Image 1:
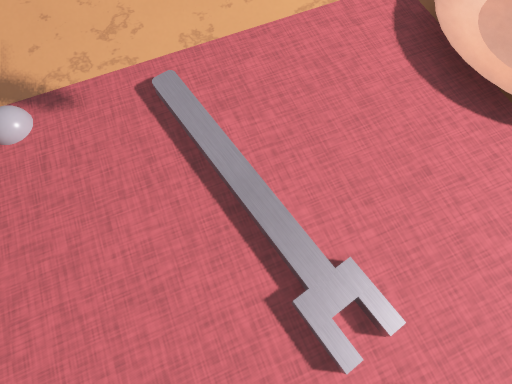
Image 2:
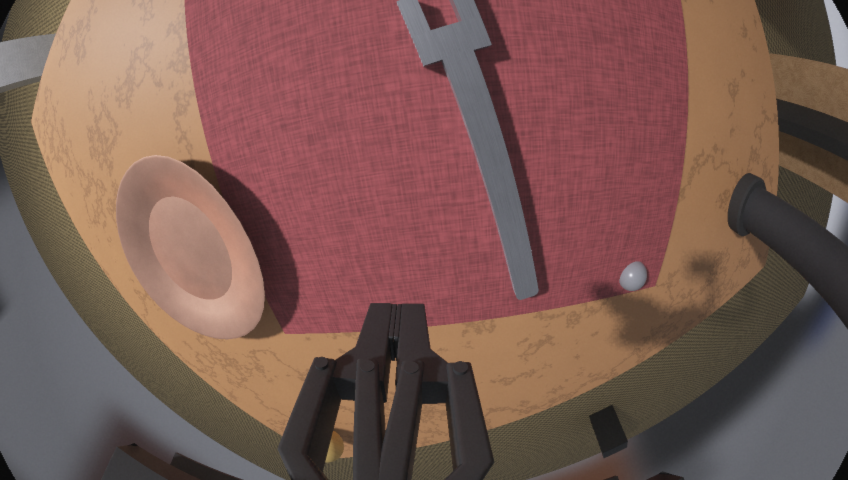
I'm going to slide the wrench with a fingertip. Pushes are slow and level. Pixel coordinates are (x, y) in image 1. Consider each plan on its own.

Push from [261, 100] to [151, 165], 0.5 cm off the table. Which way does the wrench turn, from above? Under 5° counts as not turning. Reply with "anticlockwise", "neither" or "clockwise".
anticlockwise

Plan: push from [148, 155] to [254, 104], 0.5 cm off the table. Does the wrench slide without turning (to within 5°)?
No

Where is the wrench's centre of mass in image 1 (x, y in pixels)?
[259, 202]

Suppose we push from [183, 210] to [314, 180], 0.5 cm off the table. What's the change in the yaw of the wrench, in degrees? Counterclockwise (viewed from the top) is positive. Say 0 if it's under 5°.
-29

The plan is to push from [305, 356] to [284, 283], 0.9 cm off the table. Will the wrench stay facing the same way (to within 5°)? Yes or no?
Yes

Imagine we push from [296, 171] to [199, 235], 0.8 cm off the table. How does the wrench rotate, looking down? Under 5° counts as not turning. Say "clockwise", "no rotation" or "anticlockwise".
anticlockwise

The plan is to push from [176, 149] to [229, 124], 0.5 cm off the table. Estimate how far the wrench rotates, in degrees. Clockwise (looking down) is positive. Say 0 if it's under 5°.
17

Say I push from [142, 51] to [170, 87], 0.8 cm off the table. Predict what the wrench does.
It slides along with almost no turn.
